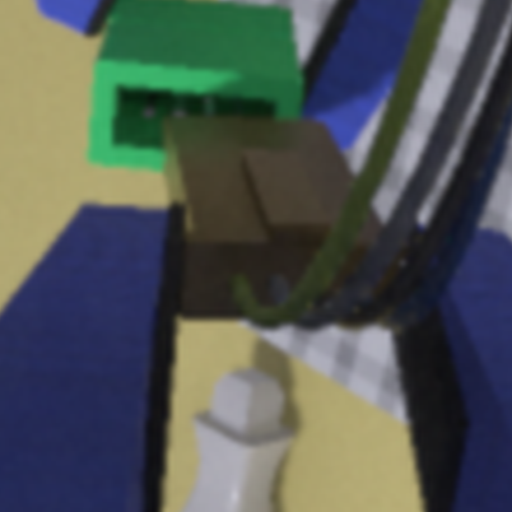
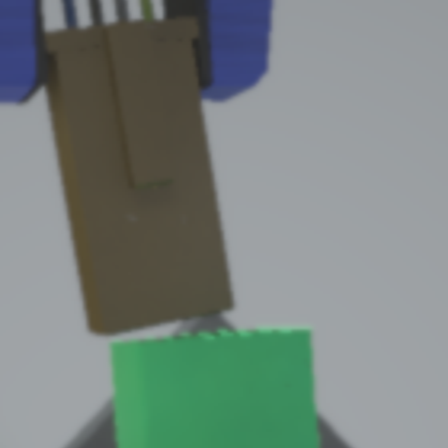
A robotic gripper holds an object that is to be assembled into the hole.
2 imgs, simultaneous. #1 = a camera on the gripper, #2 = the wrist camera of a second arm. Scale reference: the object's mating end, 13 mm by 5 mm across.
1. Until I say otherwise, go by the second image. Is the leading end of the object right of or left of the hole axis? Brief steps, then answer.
Tip at (162, 322), hole at (209, 334)
Gap along the axis ≈ 1.5 mm
Pushed straight in, it lands at (163, 338)
Its miss has a component of 46.4 px left
Scale that way ≈ 10.69 px/mm
Offset = 46.4 / 10.69 = 4.3 mm
Final answer: Left
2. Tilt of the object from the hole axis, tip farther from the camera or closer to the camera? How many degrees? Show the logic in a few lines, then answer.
If it were straight, the object would be seen about 89° from end-on
It's seen about 84° from end-on
Its back end leans 89 - 84 = 5° closer to the camera, so its tip points farther from the camera
Final answer: Farther, 5°
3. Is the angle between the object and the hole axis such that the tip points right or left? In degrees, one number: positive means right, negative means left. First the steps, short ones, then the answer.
Tip at (162, 322)
20 mm back along its center line: (126, 111)
If it were straight, that would be at (145, 111)
The difference has a component of 18.9 px left
At about 10.88 px/mm, that's 18.9 / 10.88 = 1.7 mm
Its back end leans asin(1.7 / 20) = 5° that way, so its tip points right
Final answer: 5
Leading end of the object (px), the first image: (243, 145)
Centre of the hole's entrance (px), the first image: (193, 122)
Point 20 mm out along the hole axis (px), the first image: (185, 220)
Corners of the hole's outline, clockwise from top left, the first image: (115, 84), (277, 100), (270, 161), (110, 145)
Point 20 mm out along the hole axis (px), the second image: (193, 125)
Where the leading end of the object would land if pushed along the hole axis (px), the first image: (243, 139)
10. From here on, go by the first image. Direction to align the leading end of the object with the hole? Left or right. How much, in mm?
Left, 4.2 mm
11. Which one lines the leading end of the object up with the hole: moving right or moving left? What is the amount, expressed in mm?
Left, 4.2 mm
